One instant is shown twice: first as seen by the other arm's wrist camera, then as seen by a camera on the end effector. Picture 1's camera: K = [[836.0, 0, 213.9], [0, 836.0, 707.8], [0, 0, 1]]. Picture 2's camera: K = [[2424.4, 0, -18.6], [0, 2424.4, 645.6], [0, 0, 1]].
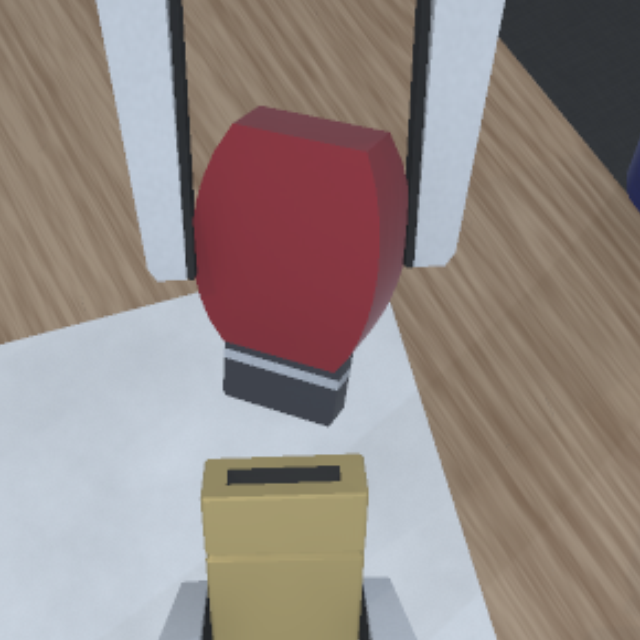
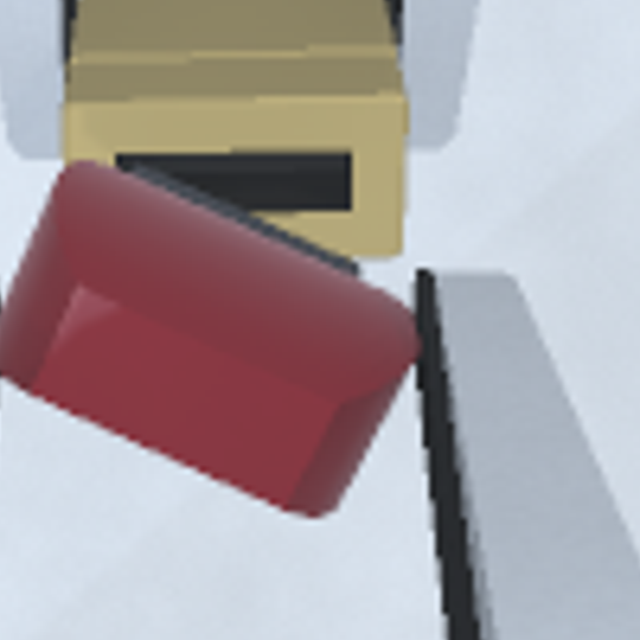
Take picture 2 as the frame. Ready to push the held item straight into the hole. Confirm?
Not yet. Swing the held item's back end 6 degrees to the right and 7 degrees away from the viewer, pivoting on its tip. Twist it 24 degrees anticlockwise, as seen from its back end. Then guide it straight in.
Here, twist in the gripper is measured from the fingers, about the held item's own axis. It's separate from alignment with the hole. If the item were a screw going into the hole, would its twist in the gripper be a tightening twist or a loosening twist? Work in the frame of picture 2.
It would be a tightening twist of 25 degrees.
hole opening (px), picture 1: [283, 475]
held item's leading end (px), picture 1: [282, 403]
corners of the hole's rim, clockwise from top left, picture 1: [227, 469], [339, 465], [341, 481], [226, 485]
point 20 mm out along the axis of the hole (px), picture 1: [282, 340]
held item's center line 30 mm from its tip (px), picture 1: [307, 164]
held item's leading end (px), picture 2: [236, 241]
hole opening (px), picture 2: [233, 183]
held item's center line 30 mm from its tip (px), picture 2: [188, 379]
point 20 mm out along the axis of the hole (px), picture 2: [237, 290]
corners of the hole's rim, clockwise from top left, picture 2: [114, 154], [353, 149], [351, 211], [116, 216]
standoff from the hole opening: 11.2 mm
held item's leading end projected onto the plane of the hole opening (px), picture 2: [234, 183]
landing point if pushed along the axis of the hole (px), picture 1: [283, 475]
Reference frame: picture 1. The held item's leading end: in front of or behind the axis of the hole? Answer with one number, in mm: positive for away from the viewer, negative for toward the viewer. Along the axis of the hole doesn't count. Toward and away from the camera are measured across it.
0.1
